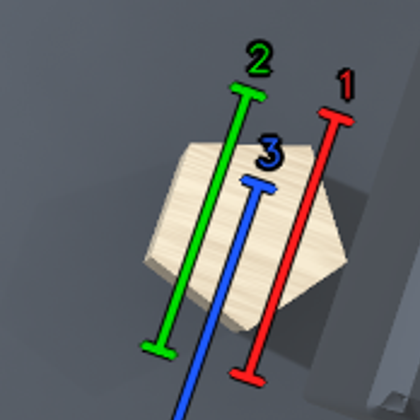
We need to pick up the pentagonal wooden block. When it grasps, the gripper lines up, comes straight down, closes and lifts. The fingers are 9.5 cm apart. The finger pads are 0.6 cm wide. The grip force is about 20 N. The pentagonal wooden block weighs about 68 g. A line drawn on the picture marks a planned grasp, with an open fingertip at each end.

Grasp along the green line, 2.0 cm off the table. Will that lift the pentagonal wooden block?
Yes
